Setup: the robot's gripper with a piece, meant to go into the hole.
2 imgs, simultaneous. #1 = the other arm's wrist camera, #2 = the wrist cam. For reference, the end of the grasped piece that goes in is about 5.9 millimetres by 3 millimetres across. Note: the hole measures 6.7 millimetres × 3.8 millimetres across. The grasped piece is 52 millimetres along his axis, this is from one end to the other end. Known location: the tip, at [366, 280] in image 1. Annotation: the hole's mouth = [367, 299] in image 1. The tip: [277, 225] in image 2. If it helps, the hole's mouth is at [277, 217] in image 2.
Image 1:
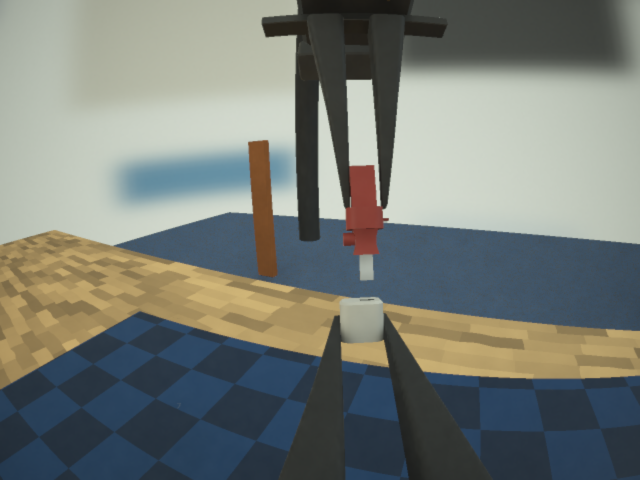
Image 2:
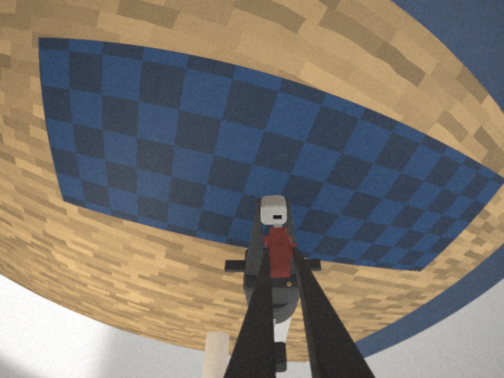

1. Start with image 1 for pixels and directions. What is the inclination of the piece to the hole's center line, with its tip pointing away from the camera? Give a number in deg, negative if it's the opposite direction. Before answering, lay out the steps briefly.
If it were straight, the piece would be seen about 86° from end-on
It's seen about 86° from end-on
Its tail end leans 86 - 86 = 0°
=> 0
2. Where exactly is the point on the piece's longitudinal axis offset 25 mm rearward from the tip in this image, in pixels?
[364, 224]
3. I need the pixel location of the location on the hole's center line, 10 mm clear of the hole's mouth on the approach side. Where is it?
[366, 278]
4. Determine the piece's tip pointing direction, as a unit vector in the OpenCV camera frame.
[0.04, 1.00, -0.07]
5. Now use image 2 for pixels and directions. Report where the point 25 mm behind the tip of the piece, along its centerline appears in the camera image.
[278, 244]
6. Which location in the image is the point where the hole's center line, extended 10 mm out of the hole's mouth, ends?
[277, 223]
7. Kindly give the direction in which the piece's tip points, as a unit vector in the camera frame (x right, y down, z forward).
[0.07, -0.37, 0.93]
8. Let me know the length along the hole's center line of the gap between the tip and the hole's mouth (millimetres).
9.3
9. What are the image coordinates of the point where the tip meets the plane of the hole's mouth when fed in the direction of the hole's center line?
[277, 218]
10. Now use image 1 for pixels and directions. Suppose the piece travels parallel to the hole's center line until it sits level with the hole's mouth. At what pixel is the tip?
[367, 300]
